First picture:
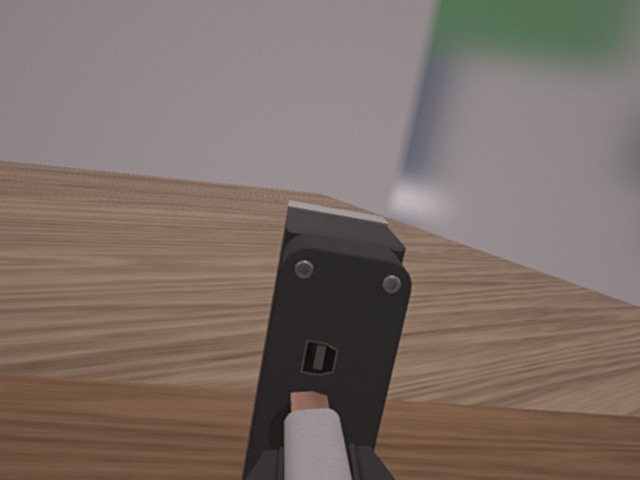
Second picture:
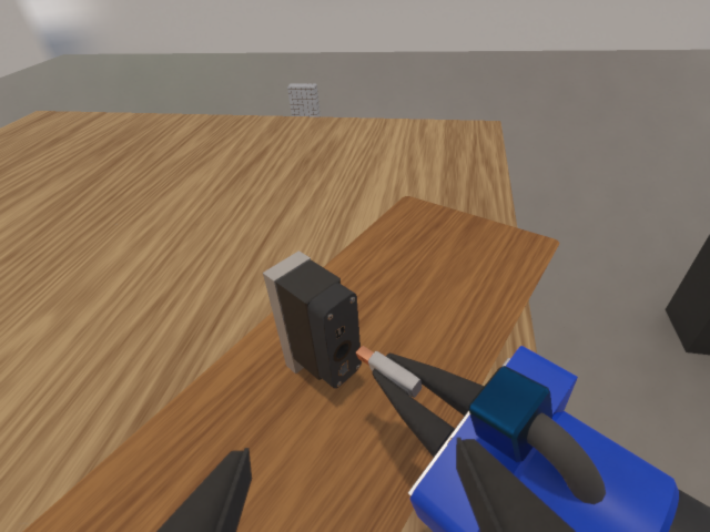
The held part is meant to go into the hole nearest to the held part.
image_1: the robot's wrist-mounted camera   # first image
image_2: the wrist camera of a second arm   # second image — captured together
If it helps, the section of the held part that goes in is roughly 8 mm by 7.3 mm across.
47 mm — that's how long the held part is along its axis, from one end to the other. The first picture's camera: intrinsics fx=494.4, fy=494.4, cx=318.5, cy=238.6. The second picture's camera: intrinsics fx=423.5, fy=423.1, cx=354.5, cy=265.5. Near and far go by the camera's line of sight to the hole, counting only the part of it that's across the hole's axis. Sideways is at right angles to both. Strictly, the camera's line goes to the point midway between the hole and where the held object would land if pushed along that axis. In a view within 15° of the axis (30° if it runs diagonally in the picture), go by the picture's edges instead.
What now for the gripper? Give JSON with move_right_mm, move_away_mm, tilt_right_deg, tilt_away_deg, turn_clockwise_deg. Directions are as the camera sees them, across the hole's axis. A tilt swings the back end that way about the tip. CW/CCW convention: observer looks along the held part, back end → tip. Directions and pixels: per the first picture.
{"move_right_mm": 2.8, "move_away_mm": -0.2, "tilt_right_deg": -2, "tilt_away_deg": 2, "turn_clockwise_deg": 12}
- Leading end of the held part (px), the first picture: (309, 408)
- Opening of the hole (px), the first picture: (319, 358)
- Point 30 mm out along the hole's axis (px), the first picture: (324, 429)
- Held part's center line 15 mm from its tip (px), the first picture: (313, 453)
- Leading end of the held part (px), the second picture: (360, 351)
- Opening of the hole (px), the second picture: (340, 331)
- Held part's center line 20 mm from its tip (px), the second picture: (383, 366)
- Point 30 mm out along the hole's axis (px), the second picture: (371, 354)
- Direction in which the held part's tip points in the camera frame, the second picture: [-0.73, -0.37, 0.57]
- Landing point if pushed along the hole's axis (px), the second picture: (337, 334)
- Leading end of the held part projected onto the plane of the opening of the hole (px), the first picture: (308, 360)
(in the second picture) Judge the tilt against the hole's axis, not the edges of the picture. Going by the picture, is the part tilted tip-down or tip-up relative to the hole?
tip-down
